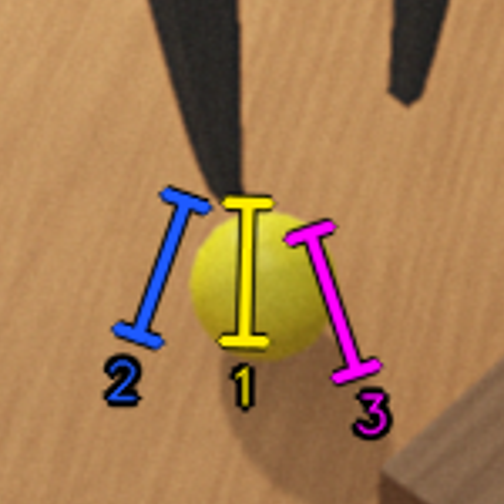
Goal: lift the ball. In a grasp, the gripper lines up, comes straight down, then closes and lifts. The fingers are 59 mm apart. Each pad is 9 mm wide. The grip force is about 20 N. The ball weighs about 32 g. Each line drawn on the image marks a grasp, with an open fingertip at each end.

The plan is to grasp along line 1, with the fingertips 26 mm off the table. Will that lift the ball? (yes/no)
yes
